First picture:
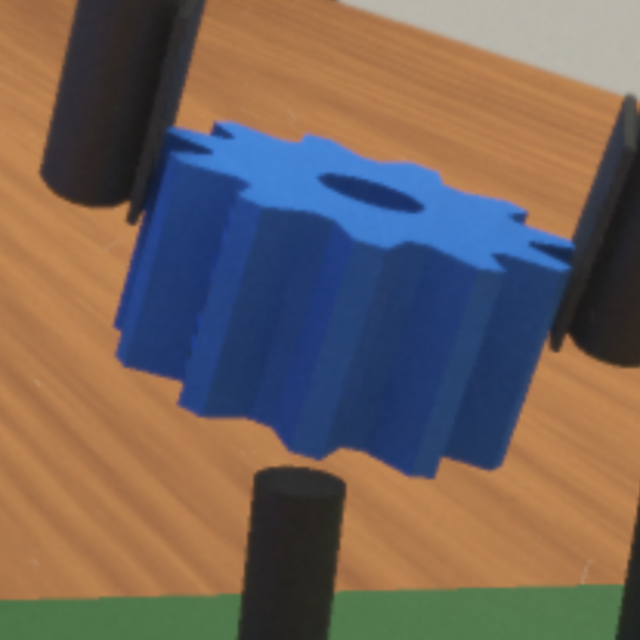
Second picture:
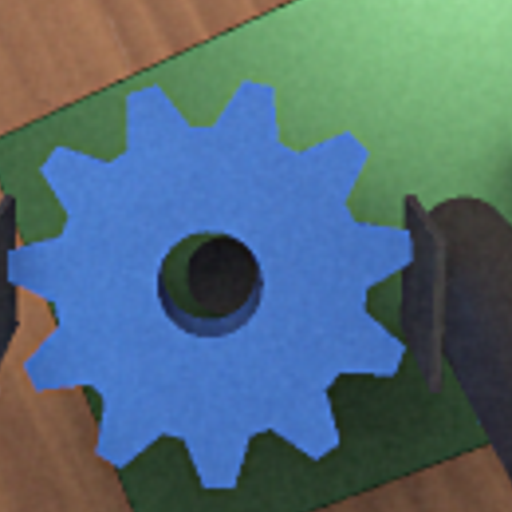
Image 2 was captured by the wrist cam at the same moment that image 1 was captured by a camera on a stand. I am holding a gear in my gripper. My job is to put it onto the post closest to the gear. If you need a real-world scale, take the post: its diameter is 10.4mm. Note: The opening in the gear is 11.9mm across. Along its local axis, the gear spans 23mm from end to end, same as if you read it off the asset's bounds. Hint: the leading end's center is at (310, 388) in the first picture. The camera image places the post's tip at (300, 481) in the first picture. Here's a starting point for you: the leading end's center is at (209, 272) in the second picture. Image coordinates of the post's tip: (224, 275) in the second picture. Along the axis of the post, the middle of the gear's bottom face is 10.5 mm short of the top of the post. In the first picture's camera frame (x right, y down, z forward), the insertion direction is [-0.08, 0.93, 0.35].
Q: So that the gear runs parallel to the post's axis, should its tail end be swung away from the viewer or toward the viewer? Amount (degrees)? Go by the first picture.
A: Away, 1°
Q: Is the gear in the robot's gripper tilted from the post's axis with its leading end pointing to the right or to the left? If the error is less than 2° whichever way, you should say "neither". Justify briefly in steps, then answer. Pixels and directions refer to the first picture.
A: Leading end at (310, 388)
20 mm back along its center line: (364, 216)
If it were straight, that would be at (330, 209)
The difference has a component of 33.9 px to the right
At about 9.4 px/mm, that's 33.9 / 9.4 = 3.6 mm
Its tail end leans asin(3.6 / 20) = 10° that way, so its leading end points to the left
Final answer: Left
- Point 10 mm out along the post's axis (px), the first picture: (310, 395)
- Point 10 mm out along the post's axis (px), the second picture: (210, 278)
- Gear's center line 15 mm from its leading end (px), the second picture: (209, 280)
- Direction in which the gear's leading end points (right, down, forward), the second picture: [0.04, -0.05, 1.00]
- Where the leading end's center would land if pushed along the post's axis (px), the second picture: (223, 269)
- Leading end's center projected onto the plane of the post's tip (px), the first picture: (300, 478)
